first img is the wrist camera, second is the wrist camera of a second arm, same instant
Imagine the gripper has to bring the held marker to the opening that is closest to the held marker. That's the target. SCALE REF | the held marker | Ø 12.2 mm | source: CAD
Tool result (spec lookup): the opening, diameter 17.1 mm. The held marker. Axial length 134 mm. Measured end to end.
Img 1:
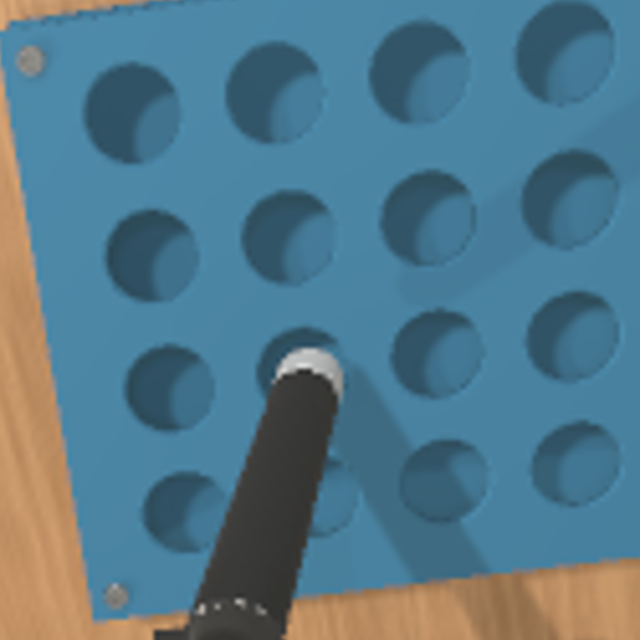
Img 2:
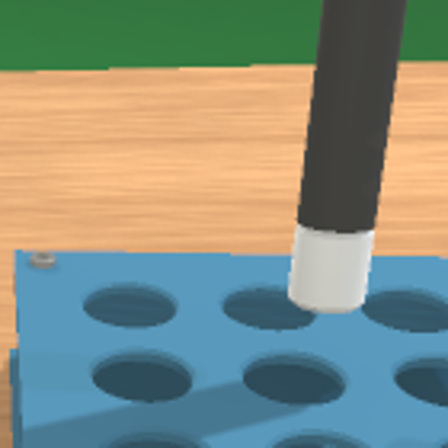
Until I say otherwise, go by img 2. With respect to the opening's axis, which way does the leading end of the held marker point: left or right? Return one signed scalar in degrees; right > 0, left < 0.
+2.7
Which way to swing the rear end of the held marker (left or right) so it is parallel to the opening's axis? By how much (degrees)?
right, 2.7°
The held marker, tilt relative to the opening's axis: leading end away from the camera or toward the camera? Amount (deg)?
toward, 9.3°
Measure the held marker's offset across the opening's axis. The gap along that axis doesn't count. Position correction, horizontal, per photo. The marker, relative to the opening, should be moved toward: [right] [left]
Left
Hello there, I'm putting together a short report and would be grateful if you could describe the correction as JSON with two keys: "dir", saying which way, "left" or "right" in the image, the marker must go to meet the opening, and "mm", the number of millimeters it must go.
{"dir": "left", "mm": 2.8}
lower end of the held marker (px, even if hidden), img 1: (310, 379)
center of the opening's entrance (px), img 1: (304, 373)
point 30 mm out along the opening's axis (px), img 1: (317, 420)
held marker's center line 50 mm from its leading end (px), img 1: (281, 476)
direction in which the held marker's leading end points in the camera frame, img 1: [0.18, -0.43, 0.88]
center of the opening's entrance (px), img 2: (294, 377)
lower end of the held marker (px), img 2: (325, 303)
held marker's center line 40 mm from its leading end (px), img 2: (358, 51)
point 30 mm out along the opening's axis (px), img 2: (323, 212)
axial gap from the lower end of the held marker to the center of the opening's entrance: 1.41 cm
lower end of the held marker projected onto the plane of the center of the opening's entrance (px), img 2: (311, 378)
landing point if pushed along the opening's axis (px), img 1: (304, 358)
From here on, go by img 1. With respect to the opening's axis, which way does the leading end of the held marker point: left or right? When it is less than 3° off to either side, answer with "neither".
right
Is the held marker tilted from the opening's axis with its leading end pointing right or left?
right
